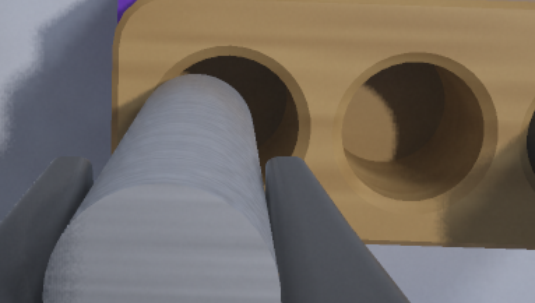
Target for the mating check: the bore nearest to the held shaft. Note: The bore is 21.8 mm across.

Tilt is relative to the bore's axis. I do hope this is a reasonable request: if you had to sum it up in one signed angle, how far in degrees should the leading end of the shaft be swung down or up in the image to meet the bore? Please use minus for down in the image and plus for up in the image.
+2.4°
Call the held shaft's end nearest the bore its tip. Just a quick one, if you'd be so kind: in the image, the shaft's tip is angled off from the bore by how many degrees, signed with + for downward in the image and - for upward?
+2.4°
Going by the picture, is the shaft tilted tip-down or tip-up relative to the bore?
tip-down
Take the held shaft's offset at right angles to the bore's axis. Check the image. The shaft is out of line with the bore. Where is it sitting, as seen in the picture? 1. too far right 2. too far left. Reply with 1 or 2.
2
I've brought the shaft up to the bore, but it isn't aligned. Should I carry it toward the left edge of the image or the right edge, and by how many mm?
The right edge, 5 mm
